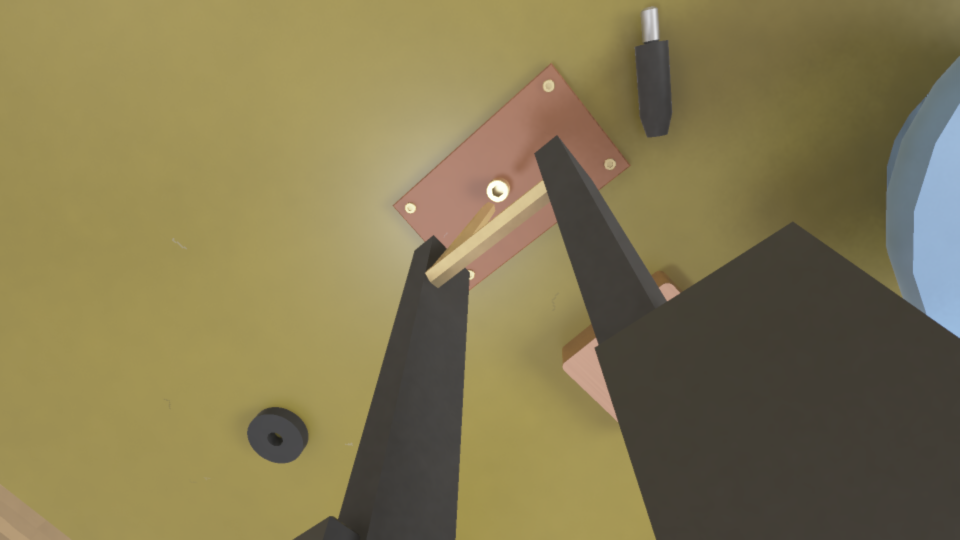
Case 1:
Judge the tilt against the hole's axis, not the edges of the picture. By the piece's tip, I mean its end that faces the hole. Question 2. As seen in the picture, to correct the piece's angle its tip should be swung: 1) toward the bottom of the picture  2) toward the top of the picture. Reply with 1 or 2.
2
